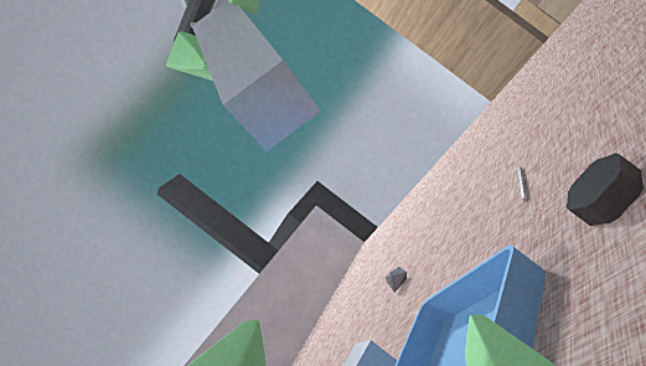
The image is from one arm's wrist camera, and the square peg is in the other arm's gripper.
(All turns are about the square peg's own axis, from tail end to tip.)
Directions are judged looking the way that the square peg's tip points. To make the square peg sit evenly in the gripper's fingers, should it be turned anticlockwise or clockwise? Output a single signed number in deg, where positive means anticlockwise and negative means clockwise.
-31
